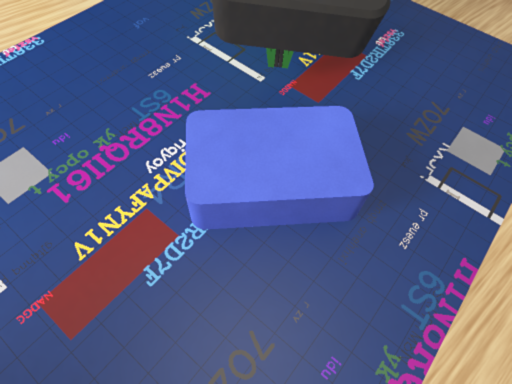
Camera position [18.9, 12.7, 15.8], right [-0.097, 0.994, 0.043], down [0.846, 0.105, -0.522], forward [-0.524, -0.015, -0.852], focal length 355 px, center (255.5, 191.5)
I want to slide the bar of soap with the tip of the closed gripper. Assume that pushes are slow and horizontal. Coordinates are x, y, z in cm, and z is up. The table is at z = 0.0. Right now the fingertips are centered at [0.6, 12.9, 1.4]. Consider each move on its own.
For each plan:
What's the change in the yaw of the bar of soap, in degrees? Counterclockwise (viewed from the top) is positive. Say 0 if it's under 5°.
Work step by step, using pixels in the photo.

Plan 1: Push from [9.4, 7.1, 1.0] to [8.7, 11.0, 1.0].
Center of mass: [273, 165]
Path: [150, 173] to [229, 170]
The line of the push goes through the center of mass.
That leaves almost no lever to turn it.
Answer: 0

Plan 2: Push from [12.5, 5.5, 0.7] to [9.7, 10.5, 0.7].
Center of mass: [273, 165]
Path: [100, 230] to [216, 189]
Looking along the push, its line passes 0.1 cm left of the center of mass.
That leaves almost no lever to turn it.
Answer: 0
